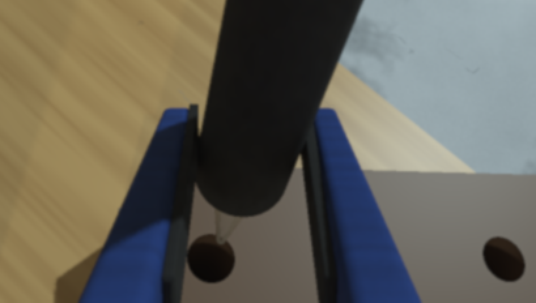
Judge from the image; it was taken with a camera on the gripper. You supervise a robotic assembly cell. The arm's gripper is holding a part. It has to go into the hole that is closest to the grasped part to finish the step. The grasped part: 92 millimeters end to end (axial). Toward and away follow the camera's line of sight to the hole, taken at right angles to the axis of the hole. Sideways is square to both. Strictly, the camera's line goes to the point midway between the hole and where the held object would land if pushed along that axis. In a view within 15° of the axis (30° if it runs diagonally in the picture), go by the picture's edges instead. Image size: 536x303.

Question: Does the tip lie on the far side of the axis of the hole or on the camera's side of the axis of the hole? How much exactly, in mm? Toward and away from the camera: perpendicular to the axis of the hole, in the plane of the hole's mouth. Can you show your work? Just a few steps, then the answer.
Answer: Tip at (221, 239), hole at (211, 258)
Gap along the axis ≈ 10.6 mm
Pushed straight in, it lands at (211, 258)
Its miss has a component of 0.5 px towards the camera
Scale that way ≈ 5.29 px/mm
Offset = 0.5 / 5.29 = 0.1 mm
=> camera's side, 0.1 mm

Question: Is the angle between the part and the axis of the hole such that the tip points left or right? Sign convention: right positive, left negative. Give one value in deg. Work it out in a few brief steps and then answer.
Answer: Tip at (221, 239)
50 mm back along its center line: (266, 87)
If it were straight, that would be at (291, 102)
The difference has a component of 29.6 px left
At about 8.01 px/mm, that's 29.6 / 8.01 = 3.7 mm
Its tail end leans asin(3.7 / 50) = 4° that way, so its tip points right
=> 4

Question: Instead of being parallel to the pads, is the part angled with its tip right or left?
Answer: left
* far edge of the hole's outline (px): (222, 237)
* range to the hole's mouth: 15.0 cm
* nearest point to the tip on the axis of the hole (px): (221, 238)
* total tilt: 4°
